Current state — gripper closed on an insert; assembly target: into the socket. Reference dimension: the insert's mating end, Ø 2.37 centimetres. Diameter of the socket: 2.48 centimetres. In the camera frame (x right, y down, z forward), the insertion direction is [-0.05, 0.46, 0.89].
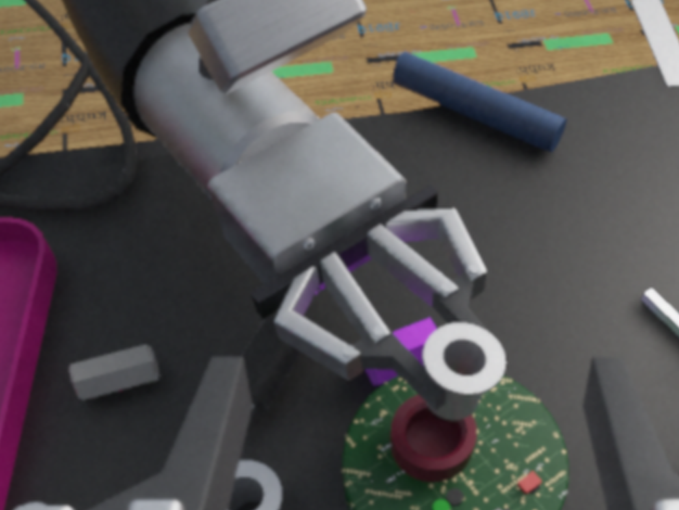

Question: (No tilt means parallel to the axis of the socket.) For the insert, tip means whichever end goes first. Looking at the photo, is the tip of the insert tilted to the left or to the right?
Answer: To the left.

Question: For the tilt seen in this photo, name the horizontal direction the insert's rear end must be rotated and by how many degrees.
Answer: Left, 4.7°

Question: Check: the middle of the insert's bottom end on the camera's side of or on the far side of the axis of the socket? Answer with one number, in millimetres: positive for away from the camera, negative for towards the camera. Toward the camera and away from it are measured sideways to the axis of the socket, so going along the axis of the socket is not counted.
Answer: +8.9

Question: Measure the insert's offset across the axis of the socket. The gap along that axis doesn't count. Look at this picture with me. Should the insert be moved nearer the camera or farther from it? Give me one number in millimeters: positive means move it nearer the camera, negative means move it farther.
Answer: +8.9 mm
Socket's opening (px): [434, 429]
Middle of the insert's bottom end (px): [451, 395]
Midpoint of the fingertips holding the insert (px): [469, 380]
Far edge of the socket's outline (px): [438, 405]
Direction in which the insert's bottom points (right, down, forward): [-0.13, 0.48, 0.87]
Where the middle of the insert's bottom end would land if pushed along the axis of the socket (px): [448, 413]
